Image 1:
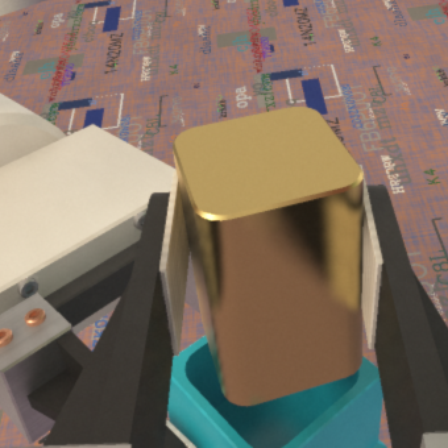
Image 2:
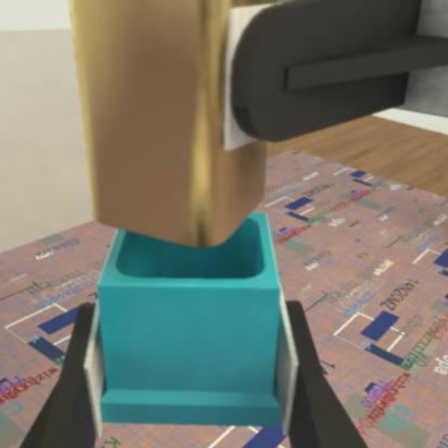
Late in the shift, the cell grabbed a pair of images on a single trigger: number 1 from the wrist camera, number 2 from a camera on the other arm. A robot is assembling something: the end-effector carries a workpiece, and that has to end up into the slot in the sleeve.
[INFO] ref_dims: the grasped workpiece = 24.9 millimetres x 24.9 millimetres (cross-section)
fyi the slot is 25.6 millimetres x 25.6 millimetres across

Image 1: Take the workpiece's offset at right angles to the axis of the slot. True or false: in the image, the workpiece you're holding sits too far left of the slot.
False
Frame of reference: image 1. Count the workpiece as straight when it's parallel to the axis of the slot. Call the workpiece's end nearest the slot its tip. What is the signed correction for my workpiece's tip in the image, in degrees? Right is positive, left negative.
-2.4°
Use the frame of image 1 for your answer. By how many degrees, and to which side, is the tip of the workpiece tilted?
2.4° to the right
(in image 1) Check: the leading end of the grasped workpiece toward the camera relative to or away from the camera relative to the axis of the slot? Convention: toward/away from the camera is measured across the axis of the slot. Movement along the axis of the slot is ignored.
away
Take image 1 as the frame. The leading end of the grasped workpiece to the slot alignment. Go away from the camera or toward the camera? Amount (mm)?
1.2 mm toward
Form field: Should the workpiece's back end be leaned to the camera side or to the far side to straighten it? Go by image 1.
The back end should be leaned 2.6° to the camera side.
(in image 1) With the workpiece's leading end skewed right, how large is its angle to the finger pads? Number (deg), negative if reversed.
+2.4
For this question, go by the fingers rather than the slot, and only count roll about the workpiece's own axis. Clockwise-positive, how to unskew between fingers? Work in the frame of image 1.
+15.5°
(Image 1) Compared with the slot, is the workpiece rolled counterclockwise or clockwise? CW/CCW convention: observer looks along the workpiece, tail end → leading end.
clockwise
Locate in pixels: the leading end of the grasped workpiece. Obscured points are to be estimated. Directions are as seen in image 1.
(279, 337)
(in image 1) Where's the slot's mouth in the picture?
(271, 368)
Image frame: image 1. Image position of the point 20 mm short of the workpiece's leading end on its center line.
(271, 253)
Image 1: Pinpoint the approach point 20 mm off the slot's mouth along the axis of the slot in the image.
(268, 293)
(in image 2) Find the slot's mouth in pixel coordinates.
(191, 243)
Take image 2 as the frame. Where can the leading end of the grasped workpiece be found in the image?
(180, 205)
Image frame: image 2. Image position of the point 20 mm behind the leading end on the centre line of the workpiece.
(178, 92)
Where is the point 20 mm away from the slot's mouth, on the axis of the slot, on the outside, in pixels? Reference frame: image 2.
(191, 135)
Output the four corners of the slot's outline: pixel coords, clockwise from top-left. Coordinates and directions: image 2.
(131, 214), (257, 215), (267, 279), (110, 277)
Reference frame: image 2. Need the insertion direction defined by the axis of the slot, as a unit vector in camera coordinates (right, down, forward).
[0.01, 0.88, 0.48]
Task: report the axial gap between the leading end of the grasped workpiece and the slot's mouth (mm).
7.3
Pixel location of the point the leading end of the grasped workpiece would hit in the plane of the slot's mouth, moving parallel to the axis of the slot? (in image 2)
(181, 242)
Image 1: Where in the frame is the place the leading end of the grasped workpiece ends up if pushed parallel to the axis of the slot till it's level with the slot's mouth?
(279, 363)
